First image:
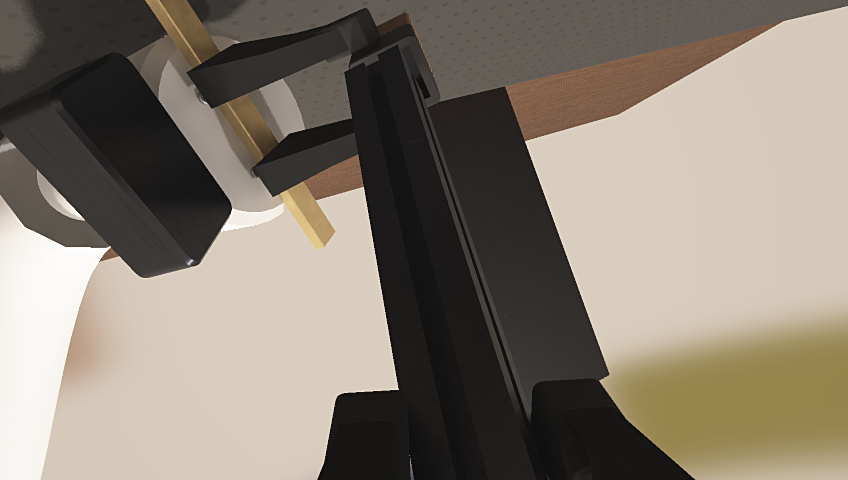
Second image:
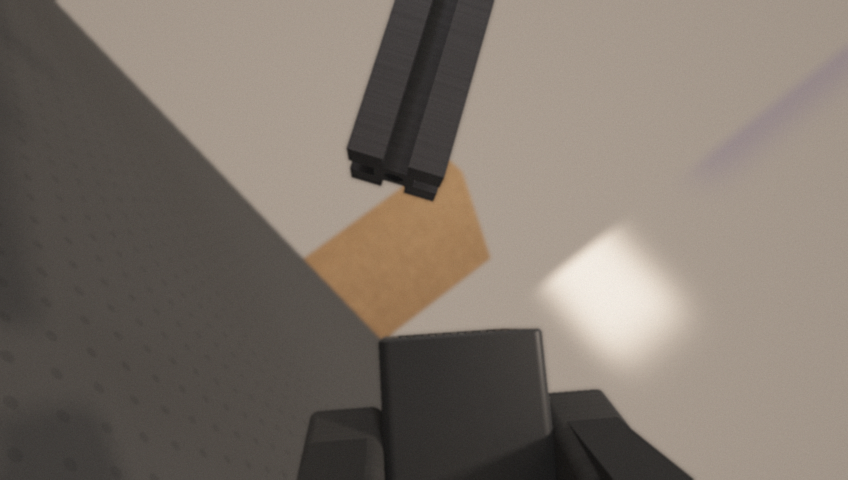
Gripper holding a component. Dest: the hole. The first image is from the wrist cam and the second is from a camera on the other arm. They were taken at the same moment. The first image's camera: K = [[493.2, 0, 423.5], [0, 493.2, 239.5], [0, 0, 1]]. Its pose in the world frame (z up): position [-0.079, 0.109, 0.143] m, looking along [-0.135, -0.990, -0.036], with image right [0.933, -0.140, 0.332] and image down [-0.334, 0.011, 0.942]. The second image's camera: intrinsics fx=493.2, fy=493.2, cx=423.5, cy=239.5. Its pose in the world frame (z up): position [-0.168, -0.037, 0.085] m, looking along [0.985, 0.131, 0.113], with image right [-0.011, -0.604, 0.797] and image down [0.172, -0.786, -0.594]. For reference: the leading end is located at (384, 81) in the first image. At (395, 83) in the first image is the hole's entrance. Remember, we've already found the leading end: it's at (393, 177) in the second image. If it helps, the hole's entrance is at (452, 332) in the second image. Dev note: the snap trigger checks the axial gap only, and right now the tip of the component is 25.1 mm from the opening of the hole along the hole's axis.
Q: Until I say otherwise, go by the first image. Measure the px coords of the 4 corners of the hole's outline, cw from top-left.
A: (358, 69), (408, 45), (430, 96), (383, 118)
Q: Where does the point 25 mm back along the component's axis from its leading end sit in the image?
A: (399, 142)
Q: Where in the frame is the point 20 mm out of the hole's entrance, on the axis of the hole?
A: (396, 102)
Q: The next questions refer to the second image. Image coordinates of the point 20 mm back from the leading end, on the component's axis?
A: (427, 68)
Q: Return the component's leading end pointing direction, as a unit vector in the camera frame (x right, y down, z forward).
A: [-0.27, 0.95, -0.18]
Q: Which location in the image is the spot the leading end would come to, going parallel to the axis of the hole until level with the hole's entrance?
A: (403, 336)
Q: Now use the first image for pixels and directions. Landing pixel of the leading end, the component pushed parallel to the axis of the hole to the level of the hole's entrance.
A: (384, 60)
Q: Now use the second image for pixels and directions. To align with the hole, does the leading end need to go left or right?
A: Right
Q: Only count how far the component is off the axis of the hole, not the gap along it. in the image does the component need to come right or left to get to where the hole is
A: right
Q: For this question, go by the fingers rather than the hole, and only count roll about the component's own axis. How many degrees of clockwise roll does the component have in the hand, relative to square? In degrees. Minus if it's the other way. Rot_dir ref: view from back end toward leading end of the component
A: -24
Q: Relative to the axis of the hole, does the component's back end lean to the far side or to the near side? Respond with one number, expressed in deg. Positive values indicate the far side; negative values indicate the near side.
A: 1
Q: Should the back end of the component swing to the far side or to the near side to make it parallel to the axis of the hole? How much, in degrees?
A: Near side, 1°
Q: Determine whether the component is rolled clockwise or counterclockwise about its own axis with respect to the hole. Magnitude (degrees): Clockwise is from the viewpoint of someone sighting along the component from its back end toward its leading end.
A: Counterclockwise, 2°
